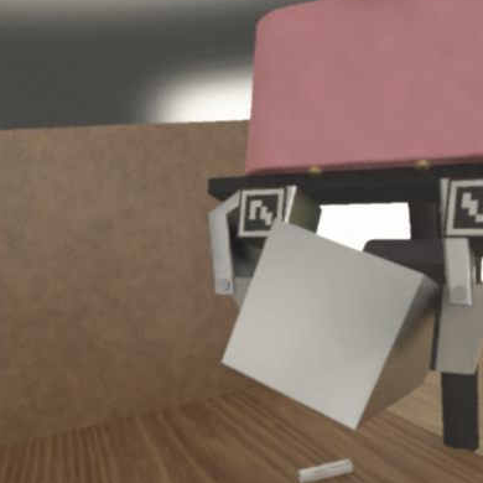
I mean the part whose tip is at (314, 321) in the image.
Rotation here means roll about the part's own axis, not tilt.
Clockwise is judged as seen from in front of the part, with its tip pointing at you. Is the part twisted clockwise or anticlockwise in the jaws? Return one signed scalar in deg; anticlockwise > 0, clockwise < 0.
-19.2
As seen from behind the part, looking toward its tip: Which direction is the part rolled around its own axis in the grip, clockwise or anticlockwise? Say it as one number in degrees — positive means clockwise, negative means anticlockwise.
-19.2
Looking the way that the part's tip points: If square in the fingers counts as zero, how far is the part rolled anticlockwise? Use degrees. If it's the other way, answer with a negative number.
19.2
